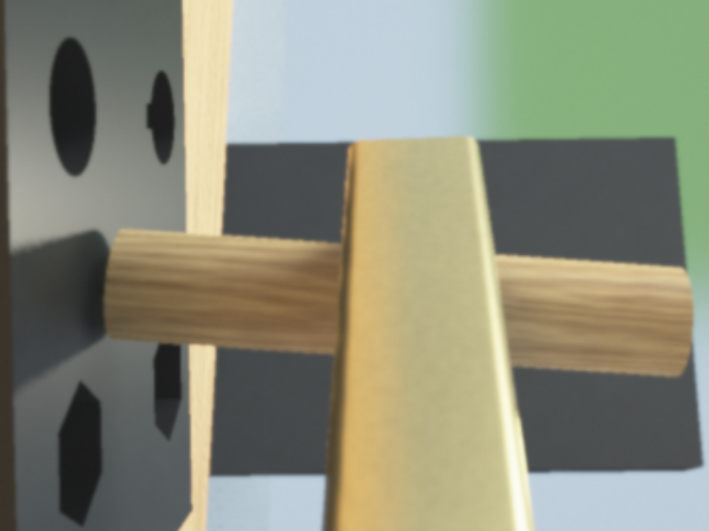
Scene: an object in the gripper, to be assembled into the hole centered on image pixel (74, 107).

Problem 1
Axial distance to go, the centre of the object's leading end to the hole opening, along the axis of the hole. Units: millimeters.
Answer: 2 mm

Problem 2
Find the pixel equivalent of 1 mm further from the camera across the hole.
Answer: 2.8

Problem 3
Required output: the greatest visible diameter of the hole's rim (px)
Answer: 140 px

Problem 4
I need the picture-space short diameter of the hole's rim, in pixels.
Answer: 47 px

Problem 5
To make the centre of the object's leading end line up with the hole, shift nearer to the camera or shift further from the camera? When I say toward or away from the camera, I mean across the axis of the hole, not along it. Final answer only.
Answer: Nearer

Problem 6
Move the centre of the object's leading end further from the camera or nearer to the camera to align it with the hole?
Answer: Nearer

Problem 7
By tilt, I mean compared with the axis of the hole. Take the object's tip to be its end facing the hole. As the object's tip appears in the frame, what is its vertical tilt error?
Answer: Tip tilted up

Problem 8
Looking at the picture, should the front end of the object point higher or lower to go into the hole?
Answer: lower

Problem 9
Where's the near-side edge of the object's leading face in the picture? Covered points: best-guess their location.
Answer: [104, 288]

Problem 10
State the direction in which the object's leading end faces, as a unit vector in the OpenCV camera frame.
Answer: [-1.00, -0.07, -0.05]

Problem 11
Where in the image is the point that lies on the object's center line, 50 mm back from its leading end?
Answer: [492, 309]

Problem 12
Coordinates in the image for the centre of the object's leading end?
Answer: [118, 283]

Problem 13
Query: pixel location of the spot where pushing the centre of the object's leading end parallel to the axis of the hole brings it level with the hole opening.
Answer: [103, 283]

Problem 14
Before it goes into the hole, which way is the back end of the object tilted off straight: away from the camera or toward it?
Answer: The back end is tilted 4° away from the camera.

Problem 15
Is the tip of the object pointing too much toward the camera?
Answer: Yes
